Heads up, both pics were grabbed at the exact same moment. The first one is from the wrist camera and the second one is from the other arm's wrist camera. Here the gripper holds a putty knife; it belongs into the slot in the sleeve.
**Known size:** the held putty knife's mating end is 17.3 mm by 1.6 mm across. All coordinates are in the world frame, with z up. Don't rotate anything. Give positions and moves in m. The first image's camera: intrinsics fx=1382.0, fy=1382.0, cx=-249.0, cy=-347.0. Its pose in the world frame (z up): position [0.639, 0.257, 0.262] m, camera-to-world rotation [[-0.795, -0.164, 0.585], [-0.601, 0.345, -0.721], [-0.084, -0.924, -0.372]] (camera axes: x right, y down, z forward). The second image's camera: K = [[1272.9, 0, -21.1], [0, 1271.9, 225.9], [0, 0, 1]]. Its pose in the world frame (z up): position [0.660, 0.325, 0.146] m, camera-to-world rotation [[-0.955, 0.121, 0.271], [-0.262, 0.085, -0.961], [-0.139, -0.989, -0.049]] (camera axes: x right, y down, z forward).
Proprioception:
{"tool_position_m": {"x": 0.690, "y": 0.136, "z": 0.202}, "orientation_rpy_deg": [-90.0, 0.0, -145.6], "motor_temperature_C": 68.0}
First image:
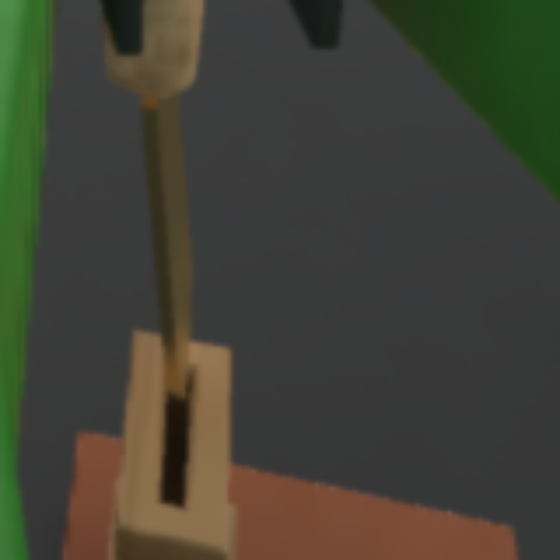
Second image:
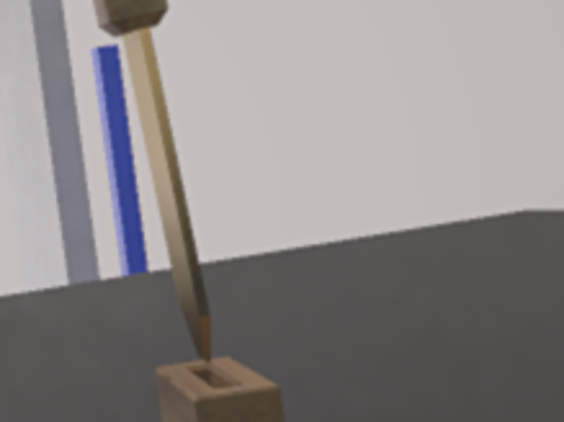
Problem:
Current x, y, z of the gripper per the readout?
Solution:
{"x": 0.690, "y": 0.136, "z": 0.202}
